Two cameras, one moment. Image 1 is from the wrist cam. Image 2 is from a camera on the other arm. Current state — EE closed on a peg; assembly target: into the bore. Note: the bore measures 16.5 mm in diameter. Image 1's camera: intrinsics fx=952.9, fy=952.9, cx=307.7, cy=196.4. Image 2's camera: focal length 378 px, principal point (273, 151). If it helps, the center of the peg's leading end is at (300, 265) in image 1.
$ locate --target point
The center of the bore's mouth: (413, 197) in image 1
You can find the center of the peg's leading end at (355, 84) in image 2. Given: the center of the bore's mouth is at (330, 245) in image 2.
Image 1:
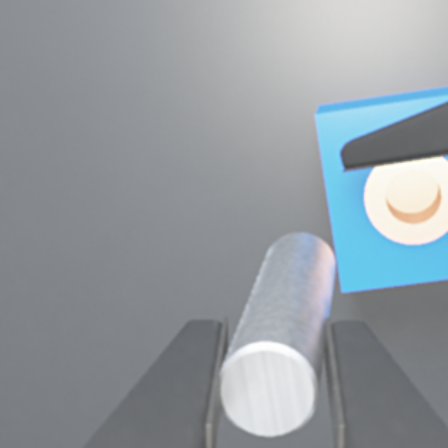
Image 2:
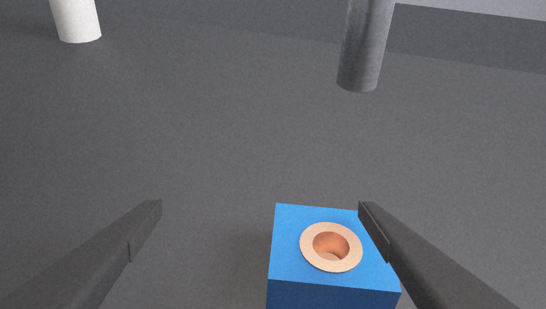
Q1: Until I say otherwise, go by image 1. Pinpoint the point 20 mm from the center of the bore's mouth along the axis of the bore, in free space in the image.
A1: (417, 212)
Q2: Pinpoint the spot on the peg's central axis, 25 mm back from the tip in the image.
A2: (290, 301)
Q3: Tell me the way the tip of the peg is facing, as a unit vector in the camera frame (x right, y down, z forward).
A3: [0.07, -0.22, 0.97]
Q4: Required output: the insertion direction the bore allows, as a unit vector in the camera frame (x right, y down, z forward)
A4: [0.06, -0.21, 0.98]
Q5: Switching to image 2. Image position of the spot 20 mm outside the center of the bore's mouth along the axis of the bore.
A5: (337, 213)
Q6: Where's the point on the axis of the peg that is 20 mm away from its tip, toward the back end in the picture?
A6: (365, 35)
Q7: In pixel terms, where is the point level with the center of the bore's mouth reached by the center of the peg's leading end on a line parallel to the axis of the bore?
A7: (332, 200)
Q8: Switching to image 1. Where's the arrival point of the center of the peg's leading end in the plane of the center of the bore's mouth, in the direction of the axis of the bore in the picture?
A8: (314, 203)
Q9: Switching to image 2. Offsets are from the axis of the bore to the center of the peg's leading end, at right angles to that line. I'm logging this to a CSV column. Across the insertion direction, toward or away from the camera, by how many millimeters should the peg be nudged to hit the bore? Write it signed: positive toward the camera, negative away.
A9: 28.7
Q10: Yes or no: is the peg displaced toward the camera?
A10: No
